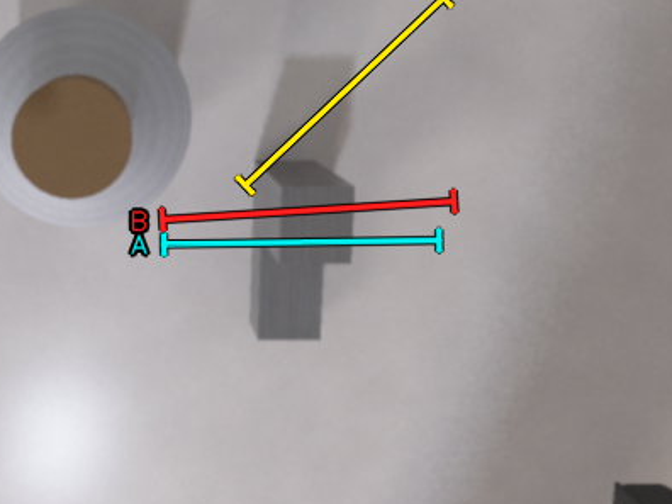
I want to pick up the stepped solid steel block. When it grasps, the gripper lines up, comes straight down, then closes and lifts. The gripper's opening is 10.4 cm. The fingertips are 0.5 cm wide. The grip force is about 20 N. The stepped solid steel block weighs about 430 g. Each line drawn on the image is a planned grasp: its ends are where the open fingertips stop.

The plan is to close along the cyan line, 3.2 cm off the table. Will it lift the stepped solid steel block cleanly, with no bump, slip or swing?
Yes.
